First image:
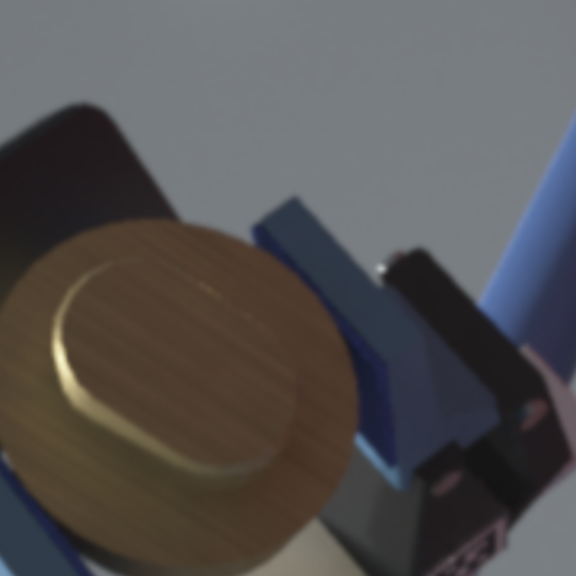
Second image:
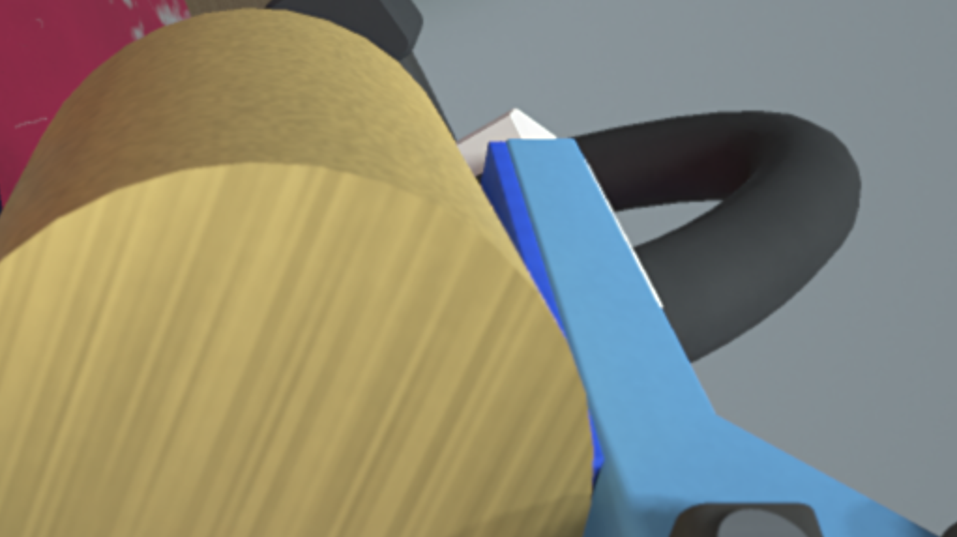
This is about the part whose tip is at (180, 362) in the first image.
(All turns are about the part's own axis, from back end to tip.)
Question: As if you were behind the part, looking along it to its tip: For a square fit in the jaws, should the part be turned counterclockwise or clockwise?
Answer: counterclockwise

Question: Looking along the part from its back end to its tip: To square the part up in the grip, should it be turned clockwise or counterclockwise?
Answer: counterclockwise

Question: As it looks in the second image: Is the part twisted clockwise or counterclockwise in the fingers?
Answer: clockwise
